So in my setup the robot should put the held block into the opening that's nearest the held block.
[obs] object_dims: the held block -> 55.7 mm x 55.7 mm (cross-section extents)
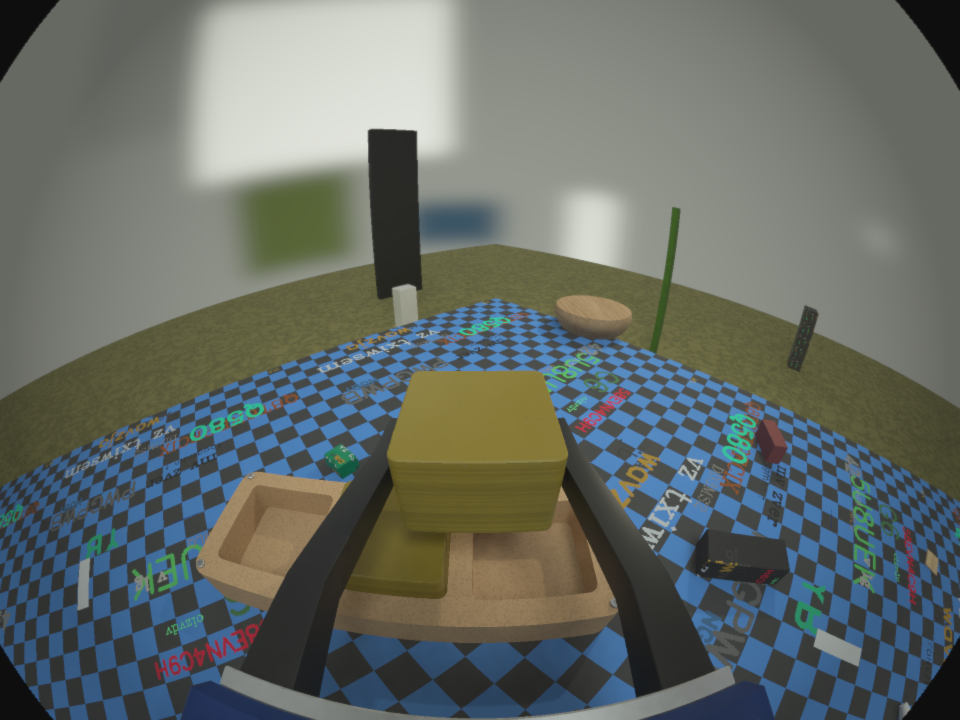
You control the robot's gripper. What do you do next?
Shift the held block 27.1 mm to the right and 6.0 mm toward the viewer. Then slide it straight in.

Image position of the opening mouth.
(531, 546)

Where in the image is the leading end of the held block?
(477, 479)

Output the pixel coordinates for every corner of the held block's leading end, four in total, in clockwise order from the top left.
(420, 437), (534, 437), (553, 531), (402, 531)

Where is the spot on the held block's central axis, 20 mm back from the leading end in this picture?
(477, 444)

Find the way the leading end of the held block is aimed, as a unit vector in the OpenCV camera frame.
[0.00, 0.89, 0.46]

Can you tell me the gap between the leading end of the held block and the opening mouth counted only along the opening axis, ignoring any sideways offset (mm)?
39.8

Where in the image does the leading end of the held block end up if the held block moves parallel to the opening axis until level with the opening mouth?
(477, 531)

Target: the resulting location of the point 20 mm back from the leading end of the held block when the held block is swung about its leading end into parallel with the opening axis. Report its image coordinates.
(477, 444)
